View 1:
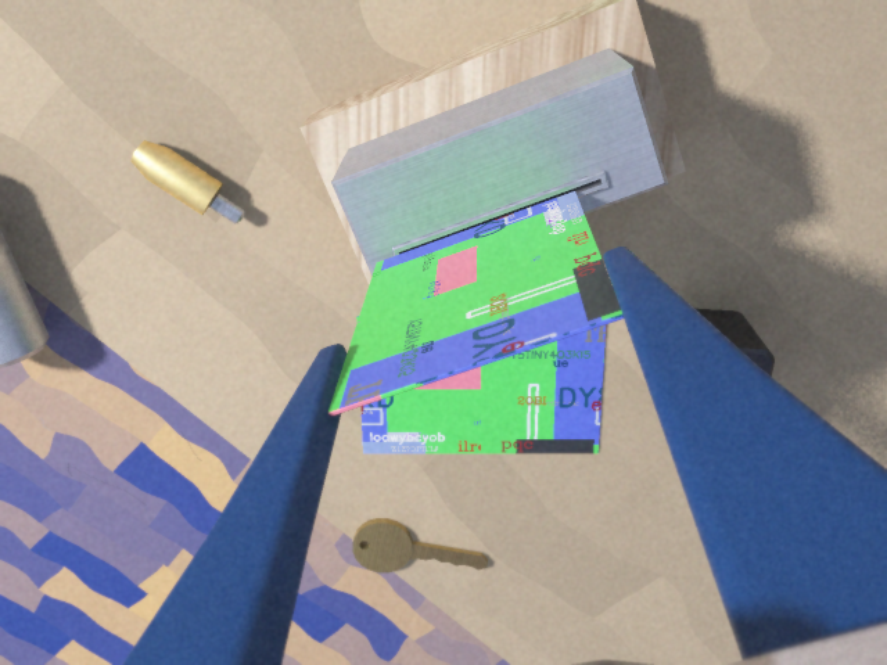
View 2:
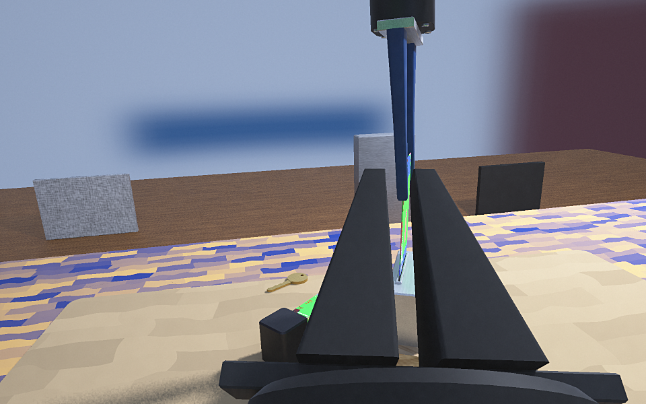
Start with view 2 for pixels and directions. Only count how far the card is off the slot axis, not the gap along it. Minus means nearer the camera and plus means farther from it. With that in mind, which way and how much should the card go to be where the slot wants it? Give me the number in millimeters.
-6.7 mm

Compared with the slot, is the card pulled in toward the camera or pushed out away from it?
Pushed out
